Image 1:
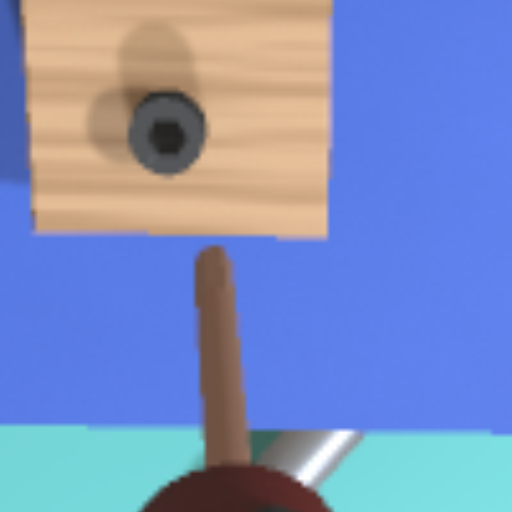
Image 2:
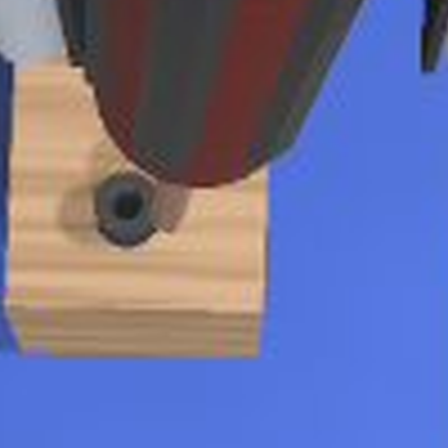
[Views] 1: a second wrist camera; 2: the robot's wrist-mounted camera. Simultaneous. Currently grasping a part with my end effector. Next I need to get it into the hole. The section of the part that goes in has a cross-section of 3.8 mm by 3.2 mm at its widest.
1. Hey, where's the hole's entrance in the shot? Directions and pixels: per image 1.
(165, 137)
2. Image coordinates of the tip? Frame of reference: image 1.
(212, 262)
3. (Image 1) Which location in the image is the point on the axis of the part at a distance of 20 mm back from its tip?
(219, 354)
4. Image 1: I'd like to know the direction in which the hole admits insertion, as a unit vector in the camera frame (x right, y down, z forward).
[0.00, -0.49, 0.87]
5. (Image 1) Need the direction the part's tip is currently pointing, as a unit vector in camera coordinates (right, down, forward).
[-0.08, -0.61, 0.79]
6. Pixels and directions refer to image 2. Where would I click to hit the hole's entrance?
(126, 203)
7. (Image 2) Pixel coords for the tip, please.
(166, 217)
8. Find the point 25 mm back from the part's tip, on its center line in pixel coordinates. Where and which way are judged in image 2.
(179, 165)
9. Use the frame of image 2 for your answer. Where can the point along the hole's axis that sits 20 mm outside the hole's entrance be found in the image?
(116, 138)
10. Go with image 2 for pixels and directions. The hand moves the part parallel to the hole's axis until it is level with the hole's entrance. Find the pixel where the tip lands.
(171, 268)
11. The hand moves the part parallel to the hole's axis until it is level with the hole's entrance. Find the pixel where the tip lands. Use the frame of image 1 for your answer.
(222, 215)
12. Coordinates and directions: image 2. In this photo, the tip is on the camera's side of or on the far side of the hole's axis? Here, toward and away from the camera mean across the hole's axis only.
Camera's side
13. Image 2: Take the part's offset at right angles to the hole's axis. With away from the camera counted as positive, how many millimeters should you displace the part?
8.6 mm
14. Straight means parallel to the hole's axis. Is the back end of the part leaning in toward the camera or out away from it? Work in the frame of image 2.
toward
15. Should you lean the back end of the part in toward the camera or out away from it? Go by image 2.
away
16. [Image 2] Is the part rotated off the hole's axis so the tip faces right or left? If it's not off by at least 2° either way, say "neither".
Left
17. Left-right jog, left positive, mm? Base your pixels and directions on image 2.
4.4 mm
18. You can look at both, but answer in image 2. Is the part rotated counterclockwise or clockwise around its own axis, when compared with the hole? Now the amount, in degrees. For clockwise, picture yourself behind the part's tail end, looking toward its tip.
Hard to tell from this view: probably between 9° clockwise and 25° counterclockwise. A closer look or another angle would help.
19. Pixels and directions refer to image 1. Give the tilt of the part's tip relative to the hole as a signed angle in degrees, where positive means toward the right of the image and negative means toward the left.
-5°
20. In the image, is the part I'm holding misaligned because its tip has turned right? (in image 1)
No
